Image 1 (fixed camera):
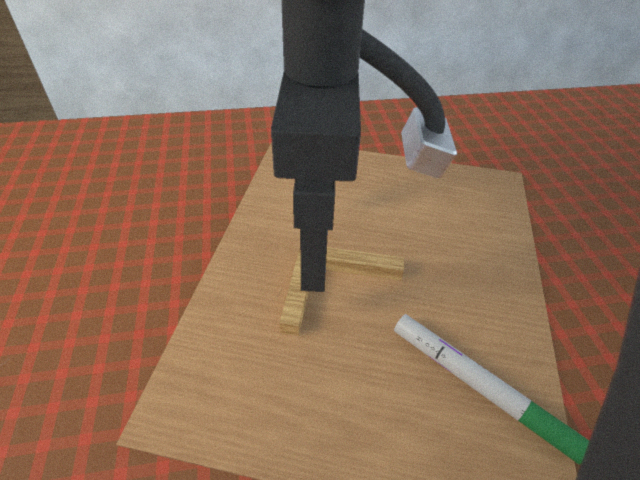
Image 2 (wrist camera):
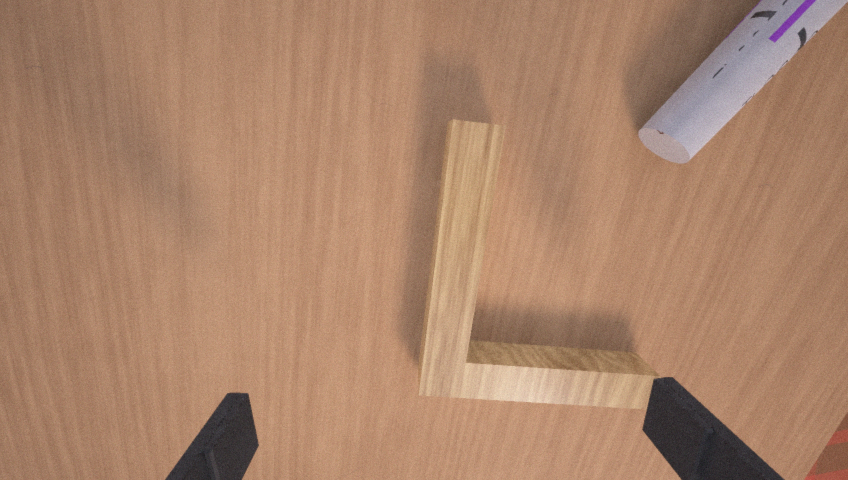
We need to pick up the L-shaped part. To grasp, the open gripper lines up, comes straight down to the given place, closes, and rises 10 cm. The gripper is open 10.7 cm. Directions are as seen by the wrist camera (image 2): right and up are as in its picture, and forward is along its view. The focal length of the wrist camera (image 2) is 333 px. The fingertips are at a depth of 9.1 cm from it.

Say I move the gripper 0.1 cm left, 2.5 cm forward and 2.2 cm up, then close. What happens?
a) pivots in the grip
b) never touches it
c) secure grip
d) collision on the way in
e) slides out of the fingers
c

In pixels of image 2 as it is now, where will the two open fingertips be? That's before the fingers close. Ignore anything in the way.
(289, 314) and (595, 305)

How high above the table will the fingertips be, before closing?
0.4 cm

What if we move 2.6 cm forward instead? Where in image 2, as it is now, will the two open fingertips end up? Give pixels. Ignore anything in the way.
(293, 378) and (597, 367)
